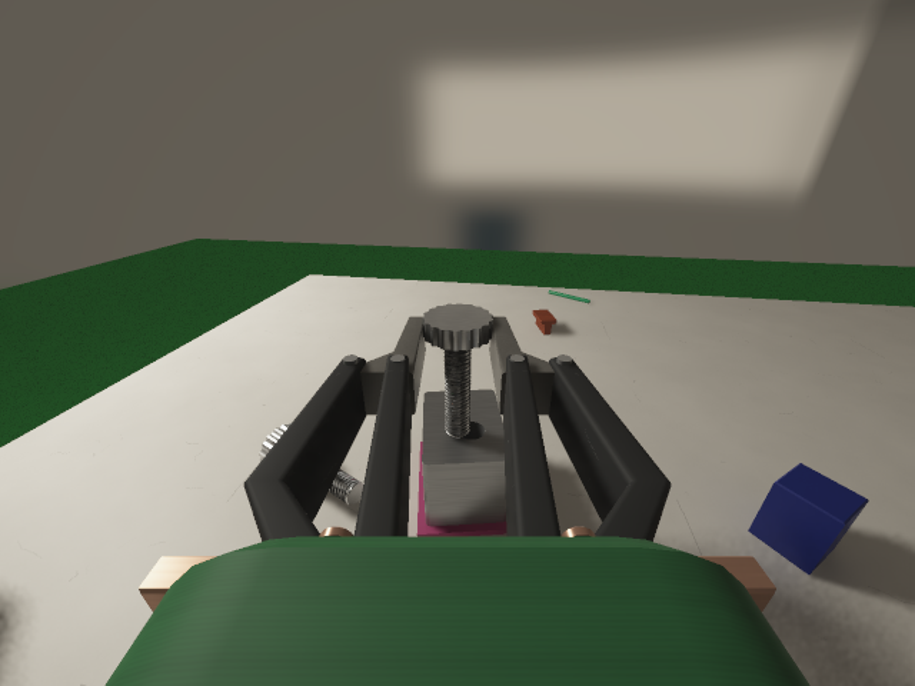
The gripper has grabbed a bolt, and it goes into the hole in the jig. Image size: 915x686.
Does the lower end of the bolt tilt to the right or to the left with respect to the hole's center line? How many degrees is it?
0°
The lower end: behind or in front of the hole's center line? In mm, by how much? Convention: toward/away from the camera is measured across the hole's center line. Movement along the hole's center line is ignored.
In front, 2.2 mm
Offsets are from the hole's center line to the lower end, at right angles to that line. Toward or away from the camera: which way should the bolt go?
Away from the camera
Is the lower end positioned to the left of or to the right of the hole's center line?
Left
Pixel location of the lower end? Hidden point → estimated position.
(457, 430)
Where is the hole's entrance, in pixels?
(471, 430)
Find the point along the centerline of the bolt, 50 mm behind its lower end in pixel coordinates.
(457, 336)
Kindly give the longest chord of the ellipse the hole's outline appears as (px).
27 px
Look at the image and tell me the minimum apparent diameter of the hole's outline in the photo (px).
18 px
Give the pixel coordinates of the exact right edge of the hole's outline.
(485, 430)
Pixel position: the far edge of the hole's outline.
(471, 421)
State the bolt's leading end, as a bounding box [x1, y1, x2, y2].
[445, 422, 469, 438]
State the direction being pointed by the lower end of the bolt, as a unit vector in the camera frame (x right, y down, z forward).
[0.00, 0.89, 0.46]
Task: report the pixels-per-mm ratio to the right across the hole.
2.1
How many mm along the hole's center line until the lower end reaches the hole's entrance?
1.8 mm
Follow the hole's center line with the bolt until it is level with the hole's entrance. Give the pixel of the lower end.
(457, 433)
